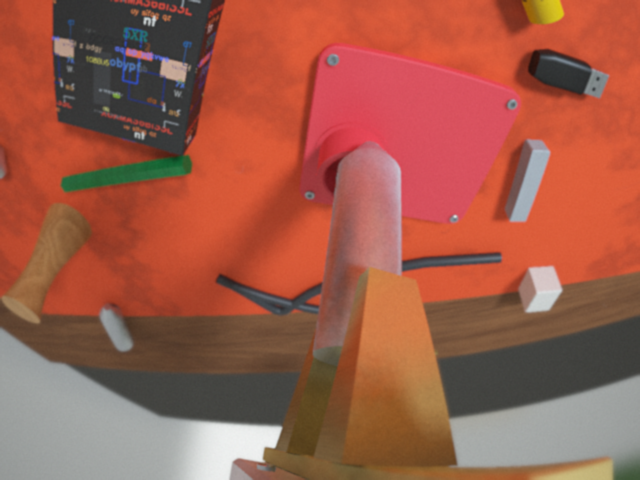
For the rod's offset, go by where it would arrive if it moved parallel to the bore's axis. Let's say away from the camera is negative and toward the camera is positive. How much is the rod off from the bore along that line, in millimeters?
+16 mm

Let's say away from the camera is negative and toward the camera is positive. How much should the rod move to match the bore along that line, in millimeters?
-16 mm

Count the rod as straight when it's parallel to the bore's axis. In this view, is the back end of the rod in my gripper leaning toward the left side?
Yes

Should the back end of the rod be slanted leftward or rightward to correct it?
It should be slanted rightward.

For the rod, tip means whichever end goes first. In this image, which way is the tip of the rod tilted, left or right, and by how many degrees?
Right, 4 degrees

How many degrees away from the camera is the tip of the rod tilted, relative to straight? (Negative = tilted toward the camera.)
-8°

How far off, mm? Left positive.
-7 mm

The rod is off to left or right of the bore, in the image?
Right

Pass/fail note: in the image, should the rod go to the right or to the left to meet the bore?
To the left
